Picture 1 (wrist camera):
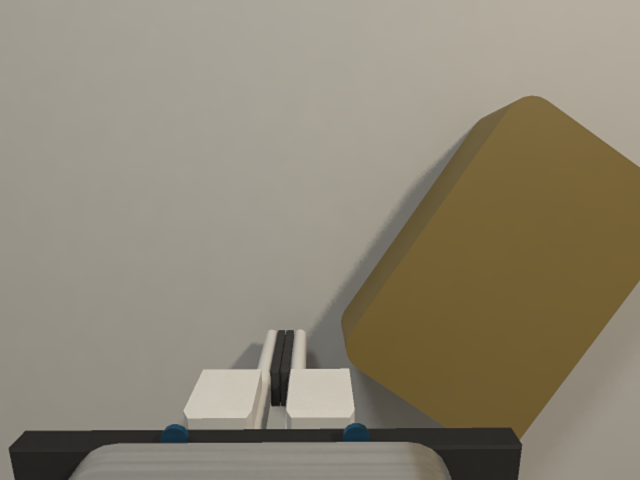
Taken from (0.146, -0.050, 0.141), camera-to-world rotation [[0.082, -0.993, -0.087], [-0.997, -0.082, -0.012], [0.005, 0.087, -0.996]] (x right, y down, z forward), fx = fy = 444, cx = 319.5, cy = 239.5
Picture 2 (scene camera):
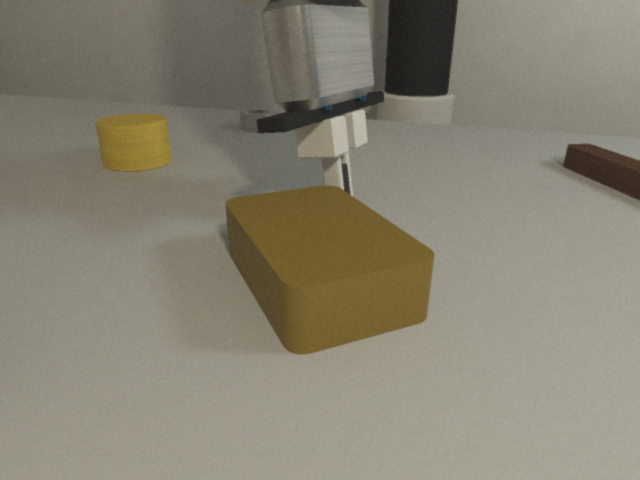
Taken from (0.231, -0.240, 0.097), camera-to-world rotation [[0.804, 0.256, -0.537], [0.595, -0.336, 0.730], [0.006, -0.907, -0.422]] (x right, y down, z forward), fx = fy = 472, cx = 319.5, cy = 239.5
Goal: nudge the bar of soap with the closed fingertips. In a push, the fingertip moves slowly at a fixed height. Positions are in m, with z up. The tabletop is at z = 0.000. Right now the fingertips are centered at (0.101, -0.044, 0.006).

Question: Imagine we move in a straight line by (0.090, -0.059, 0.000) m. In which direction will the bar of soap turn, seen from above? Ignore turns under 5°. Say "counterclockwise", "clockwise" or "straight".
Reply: straight

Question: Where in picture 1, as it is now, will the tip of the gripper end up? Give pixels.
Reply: (507, 62)

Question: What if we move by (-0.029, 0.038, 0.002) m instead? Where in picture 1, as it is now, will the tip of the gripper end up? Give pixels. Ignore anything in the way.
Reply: (156, 429)

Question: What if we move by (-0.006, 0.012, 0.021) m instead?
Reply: (235, 388)
